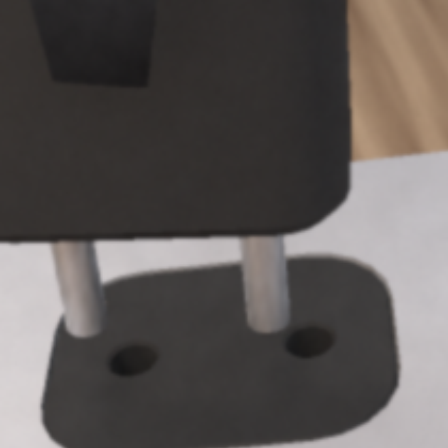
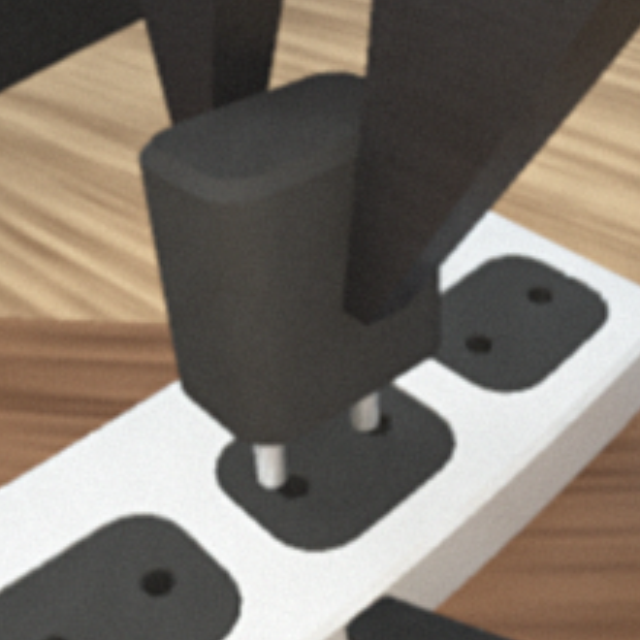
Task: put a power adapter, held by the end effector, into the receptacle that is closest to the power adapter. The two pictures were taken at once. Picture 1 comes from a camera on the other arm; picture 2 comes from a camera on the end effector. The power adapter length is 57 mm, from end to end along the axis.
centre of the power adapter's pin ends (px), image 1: (178, 326)
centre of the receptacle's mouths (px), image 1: (220, 348)
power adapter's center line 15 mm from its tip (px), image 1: (160, 199)
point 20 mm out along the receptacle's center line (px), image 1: (186, 192)
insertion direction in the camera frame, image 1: [0.12, 0.72, 0.68]
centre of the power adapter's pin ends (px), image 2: (320, 451)
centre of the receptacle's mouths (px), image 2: (336, 453)
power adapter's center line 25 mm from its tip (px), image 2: (308, 324)
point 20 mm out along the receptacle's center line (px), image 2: (331, 367)
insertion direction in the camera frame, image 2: [0.11, 0.82, 0.56]
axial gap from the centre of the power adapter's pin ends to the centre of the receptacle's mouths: 4.0 mm
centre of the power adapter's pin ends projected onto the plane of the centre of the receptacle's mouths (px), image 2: (321, 467)
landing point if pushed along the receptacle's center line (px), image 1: (185, 355)
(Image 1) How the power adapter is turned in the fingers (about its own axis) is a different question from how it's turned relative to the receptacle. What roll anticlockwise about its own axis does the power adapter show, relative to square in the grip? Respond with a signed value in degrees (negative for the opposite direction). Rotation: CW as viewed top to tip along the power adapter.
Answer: -4
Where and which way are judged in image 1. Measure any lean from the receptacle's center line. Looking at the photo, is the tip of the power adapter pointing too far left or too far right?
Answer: It's pointing too far left.
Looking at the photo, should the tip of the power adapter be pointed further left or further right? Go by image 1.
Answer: It should be pointed further right.
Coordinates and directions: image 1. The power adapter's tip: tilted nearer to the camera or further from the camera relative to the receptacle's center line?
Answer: nearer
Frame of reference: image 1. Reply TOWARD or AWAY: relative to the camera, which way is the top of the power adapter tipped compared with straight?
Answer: AWAY
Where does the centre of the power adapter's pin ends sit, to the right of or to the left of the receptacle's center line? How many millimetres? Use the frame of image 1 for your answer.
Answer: left, 3.8 mm
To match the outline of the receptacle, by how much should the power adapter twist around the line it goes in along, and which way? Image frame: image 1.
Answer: Anticlockwise, 3°.
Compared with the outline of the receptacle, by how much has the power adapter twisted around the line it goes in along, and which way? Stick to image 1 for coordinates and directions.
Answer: Clockwise, 3°.
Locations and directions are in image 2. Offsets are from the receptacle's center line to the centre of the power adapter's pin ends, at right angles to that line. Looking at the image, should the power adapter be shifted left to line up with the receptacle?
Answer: No
